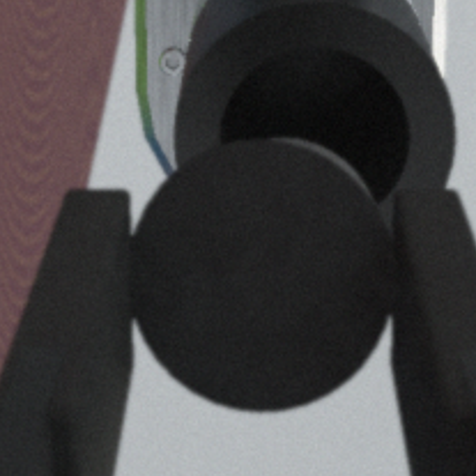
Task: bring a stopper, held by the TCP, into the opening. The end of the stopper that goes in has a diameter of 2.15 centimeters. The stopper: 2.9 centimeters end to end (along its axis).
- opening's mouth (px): (314, 139)
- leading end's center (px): (282, 236)
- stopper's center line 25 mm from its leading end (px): (264, 268)
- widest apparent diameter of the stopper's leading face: 197 px
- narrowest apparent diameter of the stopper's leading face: 192 px
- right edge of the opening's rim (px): (409, 132)
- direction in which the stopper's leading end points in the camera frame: [0.07, 0.08, 0.99]
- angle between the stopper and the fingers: 16.4°
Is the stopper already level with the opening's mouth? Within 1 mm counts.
no
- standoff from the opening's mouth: 17 mm
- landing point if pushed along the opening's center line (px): (280, 178)
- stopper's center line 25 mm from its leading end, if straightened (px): (285, 346)
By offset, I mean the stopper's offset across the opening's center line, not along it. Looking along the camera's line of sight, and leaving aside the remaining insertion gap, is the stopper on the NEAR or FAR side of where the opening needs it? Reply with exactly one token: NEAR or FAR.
FAR
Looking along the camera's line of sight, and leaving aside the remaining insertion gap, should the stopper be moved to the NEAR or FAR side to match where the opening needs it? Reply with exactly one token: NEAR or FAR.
NEAR
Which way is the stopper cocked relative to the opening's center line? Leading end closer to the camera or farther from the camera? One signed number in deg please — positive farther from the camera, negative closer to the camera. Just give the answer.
16.1
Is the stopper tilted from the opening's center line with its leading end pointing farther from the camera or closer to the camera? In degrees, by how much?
farther, 16.1°
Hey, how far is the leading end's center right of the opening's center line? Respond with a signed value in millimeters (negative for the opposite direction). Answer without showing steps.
-4
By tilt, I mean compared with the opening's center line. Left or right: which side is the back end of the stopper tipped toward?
Left
